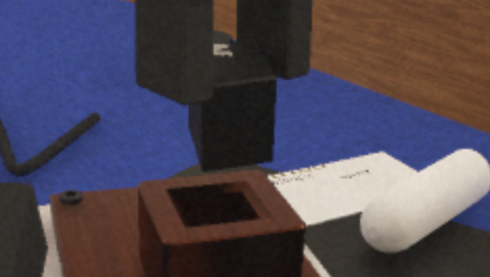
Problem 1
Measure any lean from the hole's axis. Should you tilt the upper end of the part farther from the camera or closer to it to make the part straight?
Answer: farther
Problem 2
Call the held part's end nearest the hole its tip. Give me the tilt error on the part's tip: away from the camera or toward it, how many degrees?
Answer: Away from the camera, 17°
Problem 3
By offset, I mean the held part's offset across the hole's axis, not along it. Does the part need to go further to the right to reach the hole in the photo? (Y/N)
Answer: N
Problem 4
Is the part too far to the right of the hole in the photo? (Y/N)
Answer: Y
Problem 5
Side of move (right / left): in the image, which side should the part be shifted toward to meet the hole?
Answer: Left
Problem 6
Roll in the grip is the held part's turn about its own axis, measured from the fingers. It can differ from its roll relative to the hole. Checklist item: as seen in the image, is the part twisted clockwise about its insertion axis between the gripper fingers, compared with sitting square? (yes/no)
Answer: Yes
